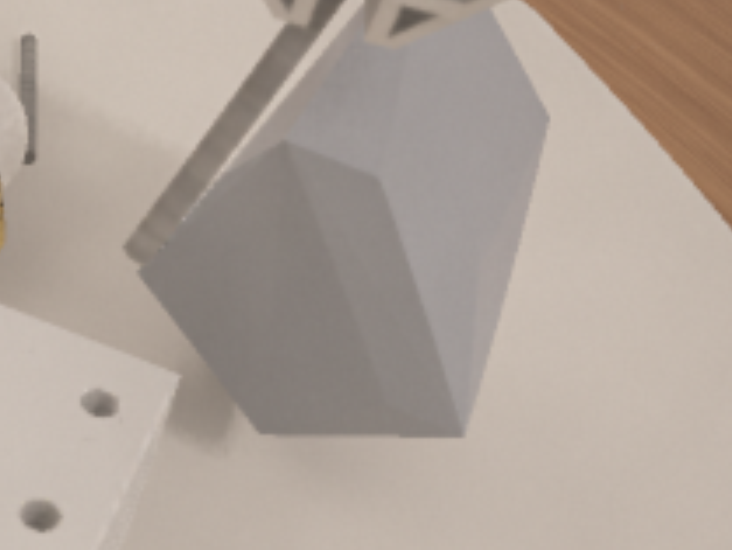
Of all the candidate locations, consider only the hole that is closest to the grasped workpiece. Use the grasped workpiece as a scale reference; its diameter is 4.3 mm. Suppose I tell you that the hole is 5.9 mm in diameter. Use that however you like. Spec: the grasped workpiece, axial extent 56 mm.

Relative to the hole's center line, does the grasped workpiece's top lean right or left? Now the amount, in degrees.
right, 20°
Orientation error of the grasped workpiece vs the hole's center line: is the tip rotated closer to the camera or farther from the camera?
closer
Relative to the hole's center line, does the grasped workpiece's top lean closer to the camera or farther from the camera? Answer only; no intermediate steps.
farther
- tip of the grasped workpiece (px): (136,254)
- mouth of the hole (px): (100,402)
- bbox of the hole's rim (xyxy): [81, 388, 119, 416]
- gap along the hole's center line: 29.9 mm
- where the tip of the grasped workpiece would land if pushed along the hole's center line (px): (97,402)
